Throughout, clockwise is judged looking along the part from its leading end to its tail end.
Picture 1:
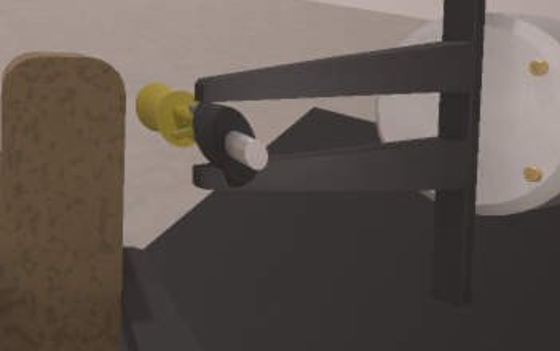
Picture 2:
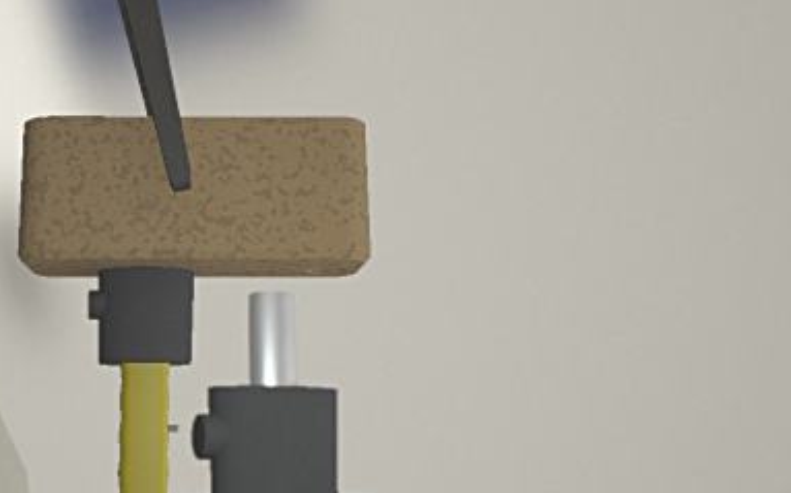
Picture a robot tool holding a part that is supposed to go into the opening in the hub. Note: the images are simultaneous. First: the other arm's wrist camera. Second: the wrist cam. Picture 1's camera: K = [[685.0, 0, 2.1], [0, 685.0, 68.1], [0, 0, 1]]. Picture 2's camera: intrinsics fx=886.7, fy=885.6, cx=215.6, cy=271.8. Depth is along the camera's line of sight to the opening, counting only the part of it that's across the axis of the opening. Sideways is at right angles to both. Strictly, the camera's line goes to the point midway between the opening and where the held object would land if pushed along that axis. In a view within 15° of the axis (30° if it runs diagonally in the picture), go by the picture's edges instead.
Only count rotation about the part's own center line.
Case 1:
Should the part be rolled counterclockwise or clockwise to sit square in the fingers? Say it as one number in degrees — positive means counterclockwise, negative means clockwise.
-19
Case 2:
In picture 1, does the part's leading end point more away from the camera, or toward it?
toward
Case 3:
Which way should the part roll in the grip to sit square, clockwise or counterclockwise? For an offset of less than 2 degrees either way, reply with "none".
clockwise
